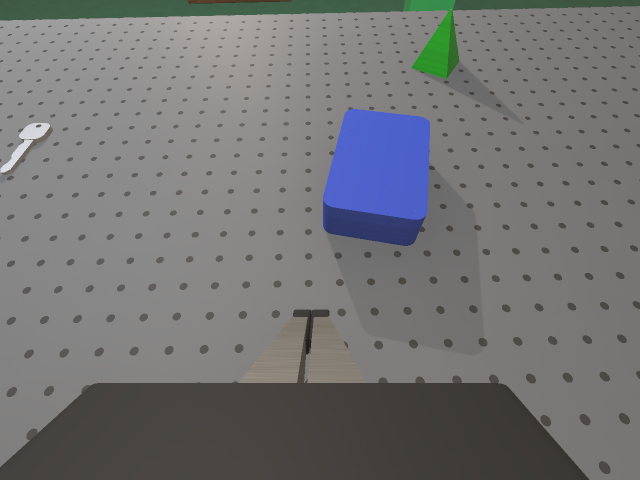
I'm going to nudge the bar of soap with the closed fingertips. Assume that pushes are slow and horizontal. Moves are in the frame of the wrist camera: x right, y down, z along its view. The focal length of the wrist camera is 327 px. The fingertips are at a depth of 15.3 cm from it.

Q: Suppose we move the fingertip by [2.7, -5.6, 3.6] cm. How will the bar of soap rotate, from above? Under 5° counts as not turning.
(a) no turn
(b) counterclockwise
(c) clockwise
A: a
